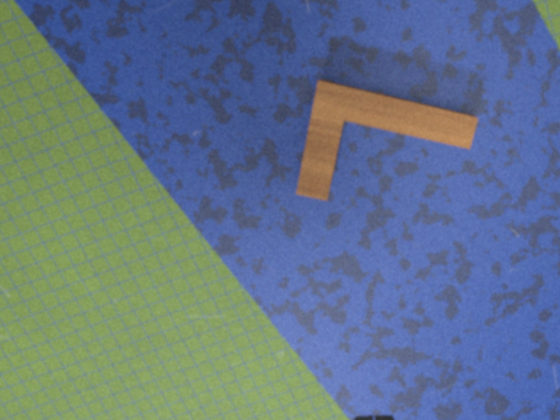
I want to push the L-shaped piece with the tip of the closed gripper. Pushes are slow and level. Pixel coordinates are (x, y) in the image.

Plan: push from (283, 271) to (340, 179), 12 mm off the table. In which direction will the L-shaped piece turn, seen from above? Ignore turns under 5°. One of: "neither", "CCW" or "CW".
neither
